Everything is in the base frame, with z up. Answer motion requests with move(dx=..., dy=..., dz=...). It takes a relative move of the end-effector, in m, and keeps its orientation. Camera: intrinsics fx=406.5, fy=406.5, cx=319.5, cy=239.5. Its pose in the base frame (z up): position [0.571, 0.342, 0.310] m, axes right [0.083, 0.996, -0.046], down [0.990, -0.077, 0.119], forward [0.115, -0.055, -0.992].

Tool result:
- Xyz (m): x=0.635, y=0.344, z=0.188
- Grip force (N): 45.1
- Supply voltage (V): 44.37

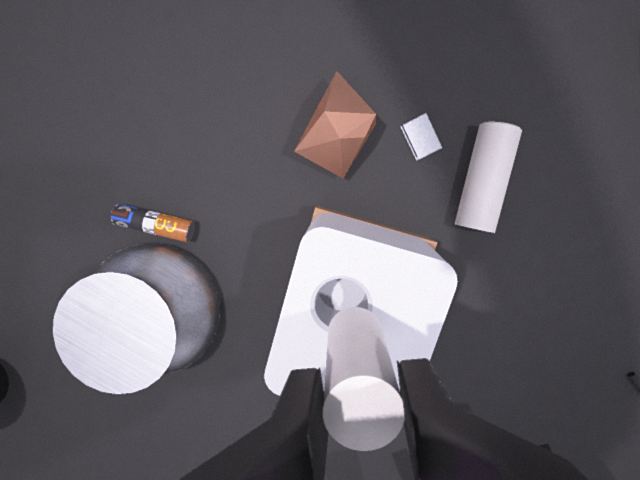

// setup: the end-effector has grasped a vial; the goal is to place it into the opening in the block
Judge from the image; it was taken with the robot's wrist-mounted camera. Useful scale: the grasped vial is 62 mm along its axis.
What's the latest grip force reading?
45.1 N
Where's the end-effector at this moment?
x=0.635, y=0.344, z=0.188
